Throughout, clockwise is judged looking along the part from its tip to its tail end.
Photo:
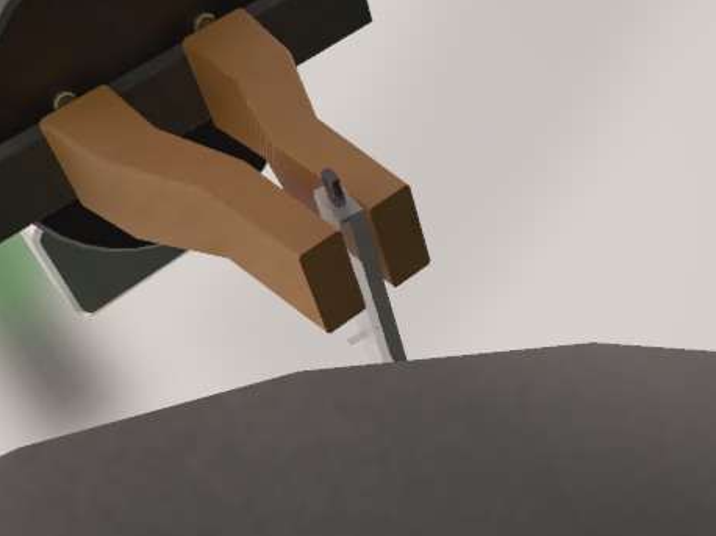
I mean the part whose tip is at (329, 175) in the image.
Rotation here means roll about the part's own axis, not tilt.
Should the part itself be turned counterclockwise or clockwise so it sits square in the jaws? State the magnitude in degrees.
10 deg counterclockwise
